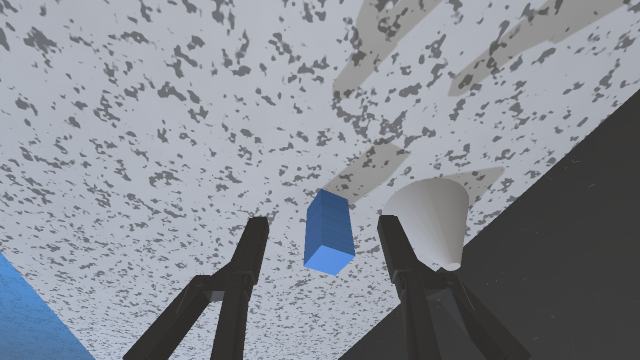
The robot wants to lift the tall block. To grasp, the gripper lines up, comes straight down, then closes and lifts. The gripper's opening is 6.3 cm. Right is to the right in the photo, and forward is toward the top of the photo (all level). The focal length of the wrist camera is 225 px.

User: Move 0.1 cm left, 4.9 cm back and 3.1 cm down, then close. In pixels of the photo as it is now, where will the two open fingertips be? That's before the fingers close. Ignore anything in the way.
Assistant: [282, 236] and [359, 235]

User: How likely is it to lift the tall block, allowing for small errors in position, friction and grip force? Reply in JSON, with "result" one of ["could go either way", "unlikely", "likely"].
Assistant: {"result": "likely"}

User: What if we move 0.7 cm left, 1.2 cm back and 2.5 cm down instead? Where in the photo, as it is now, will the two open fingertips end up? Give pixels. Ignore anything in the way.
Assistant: [268, 207] and [358, 206]

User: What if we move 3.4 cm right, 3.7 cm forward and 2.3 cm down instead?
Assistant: [327, 147] and [439, 145]

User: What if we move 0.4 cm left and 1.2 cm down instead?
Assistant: [264, 208] and [366, 207]

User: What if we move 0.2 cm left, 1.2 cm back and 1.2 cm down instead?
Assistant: [271, 222] and [368, 220]

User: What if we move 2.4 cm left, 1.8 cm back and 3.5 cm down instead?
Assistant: [248, 204] and [332, 203]

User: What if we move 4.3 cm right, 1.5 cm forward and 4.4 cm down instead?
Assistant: [338, 160] and [430, 158]

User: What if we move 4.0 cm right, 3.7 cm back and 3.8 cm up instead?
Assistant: [338, 321] and [455, 321]
